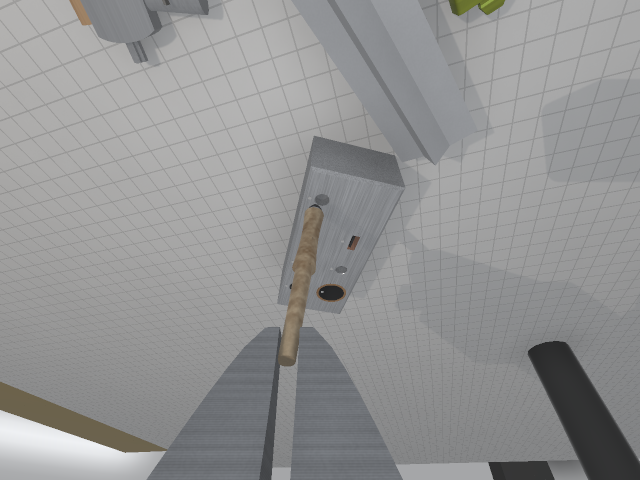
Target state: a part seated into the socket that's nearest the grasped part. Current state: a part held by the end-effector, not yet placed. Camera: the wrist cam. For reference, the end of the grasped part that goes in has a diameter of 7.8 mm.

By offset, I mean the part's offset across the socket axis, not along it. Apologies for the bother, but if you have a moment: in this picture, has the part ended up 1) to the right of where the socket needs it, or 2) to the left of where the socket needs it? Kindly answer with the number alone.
2

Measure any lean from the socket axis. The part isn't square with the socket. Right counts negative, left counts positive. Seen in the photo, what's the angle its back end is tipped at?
4°
